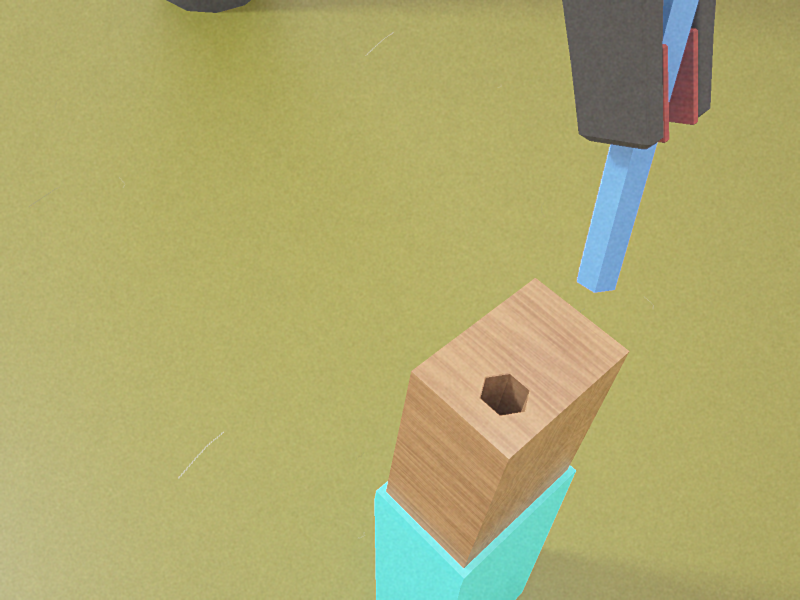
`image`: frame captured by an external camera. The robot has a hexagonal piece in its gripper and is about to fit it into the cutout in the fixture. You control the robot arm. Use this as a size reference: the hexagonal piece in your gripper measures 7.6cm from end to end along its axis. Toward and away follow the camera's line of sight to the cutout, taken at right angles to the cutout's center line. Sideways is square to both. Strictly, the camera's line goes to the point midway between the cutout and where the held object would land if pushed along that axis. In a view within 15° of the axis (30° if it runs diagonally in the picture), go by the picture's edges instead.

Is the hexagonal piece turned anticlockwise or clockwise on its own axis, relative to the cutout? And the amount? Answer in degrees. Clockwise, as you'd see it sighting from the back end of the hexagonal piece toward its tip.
clockwise, 1 degree
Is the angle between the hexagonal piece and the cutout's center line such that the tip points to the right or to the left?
right
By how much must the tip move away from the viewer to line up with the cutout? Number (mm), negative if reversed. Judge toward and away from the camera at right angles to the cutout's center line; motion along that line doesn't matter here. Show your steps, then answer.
Tip at [596, 280], cutout at [505, 393]
Gap along the axis ≈ 11.9 mm
Pushed straight in, it lands at [583, 311]
Its miss has a component of 105.2 px away from the viewer
Scale that way ≈ 3.23 px/mm
Offset = 105.2 / 3.23 = 32.6 mm
Answer: -32.6
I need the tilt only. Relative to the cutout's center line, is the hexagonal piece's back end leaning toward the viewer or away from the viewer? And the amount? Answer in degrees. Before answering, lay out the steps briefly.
If it were straight, the hexagonal piece would be seen about 45° from end-on
It's seen about 51° from end-on
Its back end leans 51 - 45 = 6° away from the viewer, so its tip points toward the viewer
Answer: away, 6 degrees
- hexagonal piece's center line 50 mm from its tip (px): [646, 92]
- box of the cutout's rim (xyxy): [481, 373, 529, 414]
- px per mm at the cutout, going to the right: 4.4
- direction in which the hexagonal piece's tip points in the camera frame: [-0.06, 0.74, 0.67]
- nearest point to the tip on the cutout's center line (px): [516, 363]
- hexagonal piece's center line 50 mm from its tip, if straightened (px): [667, 114]
